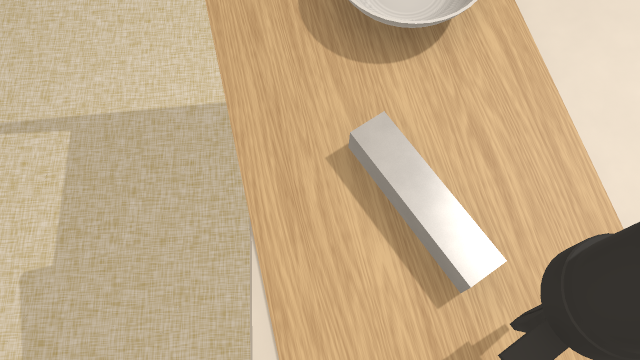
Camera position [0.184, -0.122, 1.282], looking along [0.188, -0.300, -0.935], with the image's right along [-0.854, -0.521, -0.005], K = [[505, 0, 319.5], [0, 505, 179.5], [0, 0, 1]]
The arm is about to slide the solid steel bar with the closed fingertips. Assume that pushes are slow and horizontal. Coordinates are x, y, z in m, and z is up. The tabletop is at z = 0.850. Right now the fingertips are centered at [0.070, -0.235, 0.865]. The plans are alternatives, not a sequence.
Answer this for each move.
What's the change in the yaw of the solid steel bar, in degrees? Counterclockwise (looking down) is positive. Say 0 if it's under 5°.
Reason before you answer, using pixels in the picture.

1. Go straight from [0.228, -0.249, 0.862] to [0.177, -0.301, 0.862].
Center of mass: [421, 199]
Path: [355, 209] to [435, 189]
Looking along the push, its line passes 0.006 m left of the center of mass.
Pushing on the left turns it clockwise.
Answer: -22

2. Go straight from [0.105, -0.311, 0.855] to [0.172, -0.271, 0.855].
Center of mass: [421, 199]
Path: [512, 224] to [423, 223]
Looking along the push, its line passes 0.019 m left of the center of mass.
Pushing on the left turns it clockwise.
Answer: -25

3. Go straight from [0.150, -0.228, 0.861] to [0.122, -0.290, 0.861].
Center of mass: [421, 199]
Path: [424, 277] to [486, 232]
Looking along the push, its line passes 0.054 m right of the center of mass.
Pushing on the right turns it counterclockwise.
Answer: 33

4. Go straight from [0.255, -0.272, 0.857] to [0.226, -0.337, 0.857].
Center of mass: [421, 199]
Path: [341, 175] to [404, 134]
Looking along the push, its line passes 0.060 m left of the center of mass.
Pushing on the left turns it clockwise.
Answer: -32

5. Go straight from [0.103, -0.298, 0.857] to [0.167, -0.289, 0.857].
Center of mass: [421, 199]
Path: [509, 236] to [438, 208]
Looking along the push, its line passes 0.001 m right of the center of mass.
The fingertip meets that side 58° from head-on, so it slides along it, and the force ends up left of the center of mass.
That turns it clockwise.
Answer: -12
